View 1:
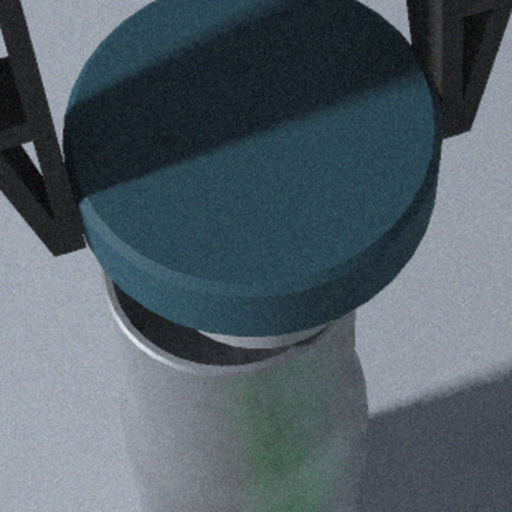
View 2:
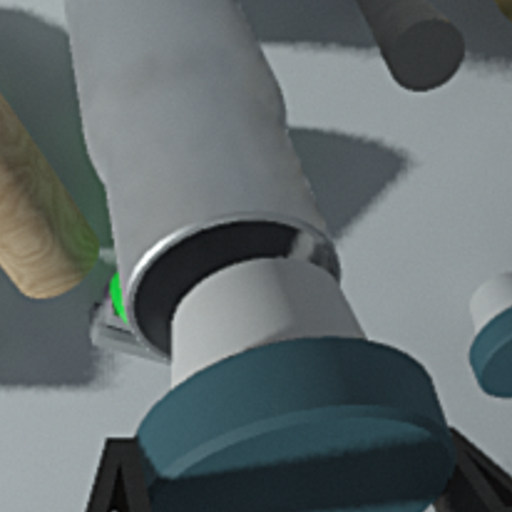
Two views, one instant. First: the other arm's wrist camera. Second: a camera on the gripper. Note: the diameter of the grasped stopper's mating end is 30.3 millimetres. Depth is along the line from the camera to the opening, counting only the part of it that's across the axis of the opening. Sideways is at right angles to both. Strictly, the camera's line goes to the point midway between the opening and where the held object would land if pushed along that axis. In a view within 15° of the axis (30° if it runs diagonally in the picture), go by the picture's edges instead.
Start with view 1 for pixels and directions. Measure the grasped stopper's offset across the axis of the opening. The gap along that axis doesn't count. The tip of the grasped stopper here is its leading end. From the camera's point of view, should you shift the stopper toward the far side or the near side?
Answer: The far side

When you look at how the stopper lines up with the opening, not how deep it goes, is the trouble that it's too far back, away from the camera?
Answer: No

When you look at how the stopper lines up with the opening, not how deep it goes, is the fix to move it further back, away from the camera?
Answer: Yes

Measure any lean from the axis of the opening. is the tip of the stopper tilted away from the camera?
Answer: yes

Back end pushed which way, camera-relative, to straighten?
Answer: Away from the camera.

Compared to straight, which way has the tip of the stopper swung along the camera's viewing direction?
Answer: Away from the camera

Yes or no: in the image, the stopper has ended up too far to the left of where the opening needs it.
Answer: No

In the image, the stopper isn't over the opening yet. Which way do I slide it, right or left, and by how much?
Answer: Left, 4 mm
